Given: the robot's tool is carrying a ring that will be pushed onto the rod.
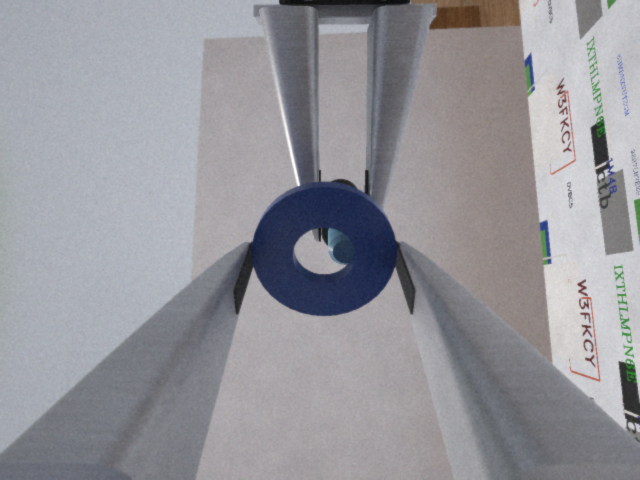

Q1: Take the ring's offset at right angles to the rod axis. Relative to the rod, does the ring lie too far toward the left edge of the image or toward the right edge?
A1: It lies too far toward the left edge.
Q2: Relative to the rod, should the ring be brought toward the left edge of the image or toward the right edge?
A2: It should be brought toward the right edge.
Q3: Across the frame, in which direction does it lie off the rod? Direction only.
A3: left
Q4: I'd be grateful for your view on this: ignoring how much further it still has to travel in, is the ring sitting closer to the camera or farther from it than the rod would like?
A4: closer
